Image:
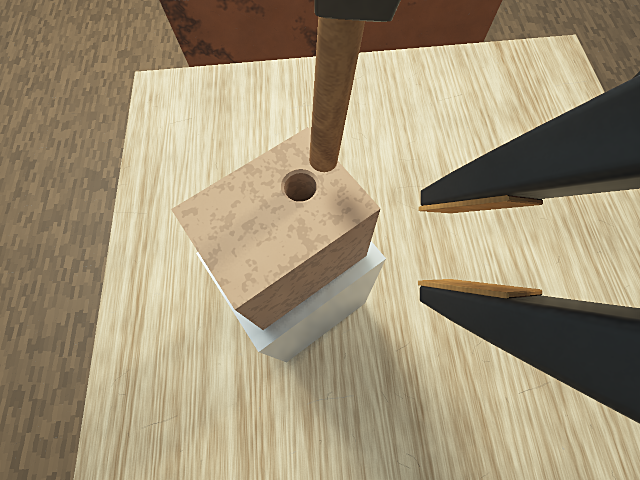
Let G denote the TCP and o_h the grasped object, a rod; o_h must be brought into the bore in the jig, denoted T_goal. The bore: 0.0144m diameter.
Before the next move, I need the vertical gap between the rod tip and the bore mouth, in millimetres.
13 mm
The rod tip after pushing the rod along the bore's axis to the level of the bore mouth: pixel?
(323, 178)
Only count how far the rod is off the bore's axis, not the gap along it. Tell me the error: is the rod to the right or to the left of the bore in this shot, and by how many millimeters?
To the right, 11 millimeters
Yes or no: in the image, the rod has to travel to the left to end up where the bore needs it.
Yes
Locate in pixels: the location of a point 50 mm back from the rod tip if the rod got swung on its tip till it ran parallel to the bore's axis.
(319, 53)
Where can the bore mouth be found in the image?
(300, 185)
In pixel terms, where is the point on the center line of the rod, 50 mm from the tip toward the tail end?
(337, 55)
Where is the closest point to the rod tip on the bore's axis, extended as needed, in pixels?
(297, 168)
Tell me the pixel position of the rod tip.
(323, 161)
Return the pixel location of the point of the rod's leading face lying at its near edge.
(324, 171)
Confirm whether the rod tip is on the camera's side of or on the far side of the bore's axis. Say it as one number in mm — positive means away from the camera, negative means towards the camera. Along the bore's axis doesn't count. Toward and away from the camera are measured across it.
+2
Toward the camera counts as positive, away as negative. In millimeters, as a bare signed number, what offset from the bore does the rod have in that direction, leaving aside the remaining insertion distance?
-2
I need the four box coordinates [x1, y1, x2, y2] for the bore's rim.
[283, 171, 316, 200]
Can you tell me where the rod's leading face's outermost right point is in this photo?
(335, 160)
